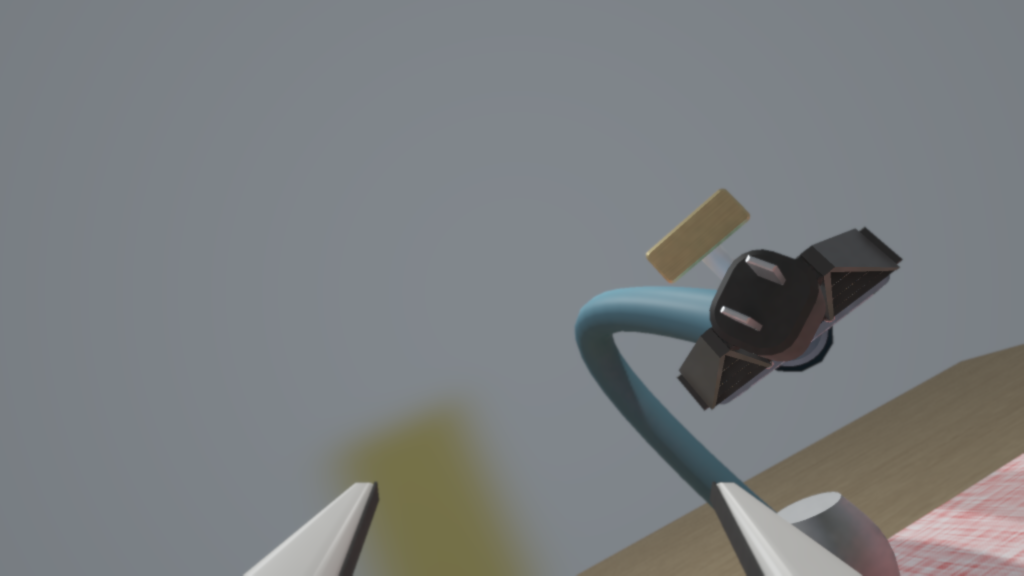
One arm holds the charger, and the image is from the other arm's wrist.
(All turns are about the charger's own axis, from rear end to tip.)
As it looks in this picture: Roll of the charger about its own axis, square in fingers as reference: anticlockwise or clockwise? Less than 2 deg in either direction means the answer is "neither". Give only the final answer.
Anticlockwise

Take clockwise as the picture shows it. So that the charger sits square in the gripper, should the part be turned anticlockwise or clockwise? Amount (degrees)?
24 deg clockwise

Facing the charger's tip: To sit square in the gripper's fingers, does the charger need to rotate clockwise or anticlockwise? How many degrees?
24 deg clockwise
